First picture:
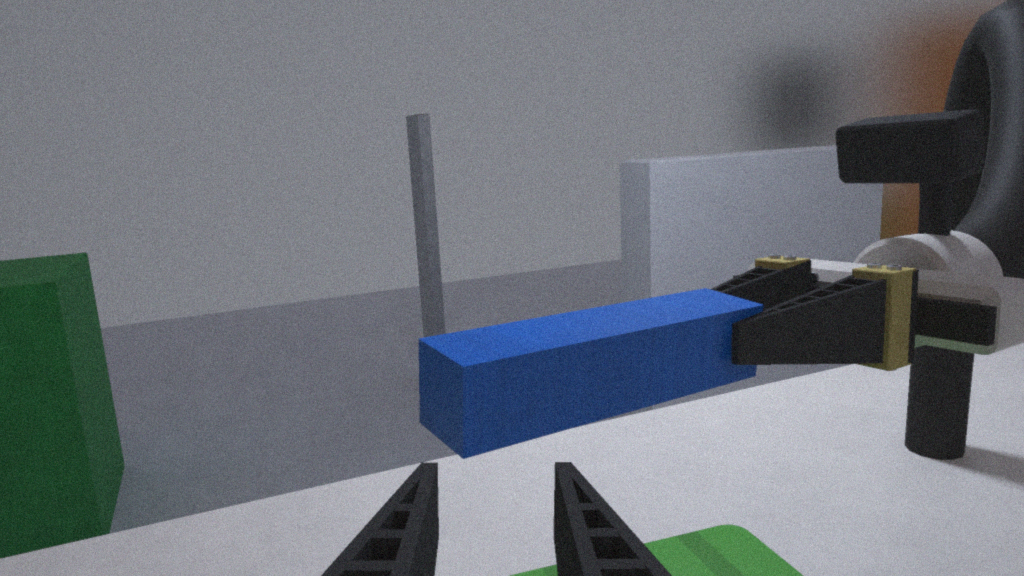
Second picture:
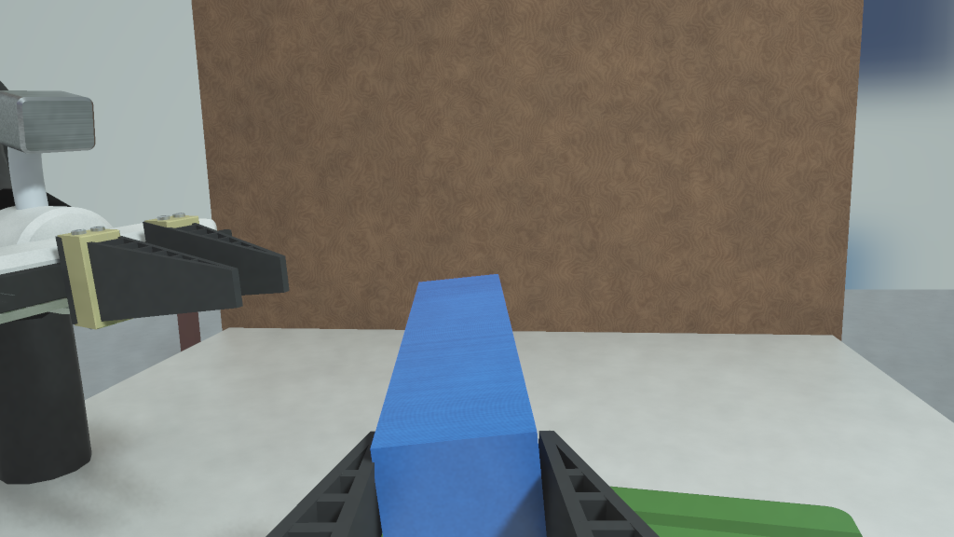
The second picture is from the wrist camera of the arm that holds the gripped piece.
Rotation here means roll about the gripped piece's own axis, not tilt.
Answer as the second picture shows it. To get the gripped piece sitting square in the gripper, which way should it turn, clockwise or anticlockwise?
clockwise
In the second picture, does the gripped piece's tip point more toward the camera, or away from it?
away
